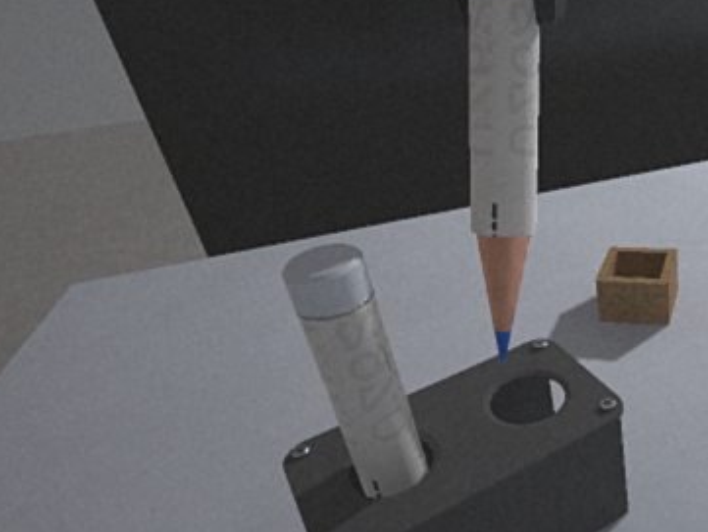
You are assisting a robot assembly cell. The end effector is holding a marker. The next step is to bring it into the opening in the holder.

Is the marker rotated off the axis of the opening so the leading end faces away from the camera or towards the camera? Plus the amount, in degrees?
15° towards
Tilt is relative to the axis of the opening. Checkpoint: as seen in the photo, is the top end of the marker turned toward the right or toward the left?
right
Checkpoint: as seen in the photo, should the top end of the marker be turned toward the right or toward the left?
left
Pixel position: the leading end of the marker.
(502, 359)
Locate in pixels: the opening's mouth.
(526, 396)
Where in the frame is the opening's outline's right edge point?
(563, 389)
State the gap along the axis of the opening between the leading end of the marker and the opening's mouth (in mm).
15
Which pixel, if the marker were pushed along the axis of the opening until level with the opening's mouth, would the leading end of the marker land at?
(510, 398)
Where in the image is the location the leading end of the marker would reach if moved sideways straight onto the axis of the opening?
(519, 357)
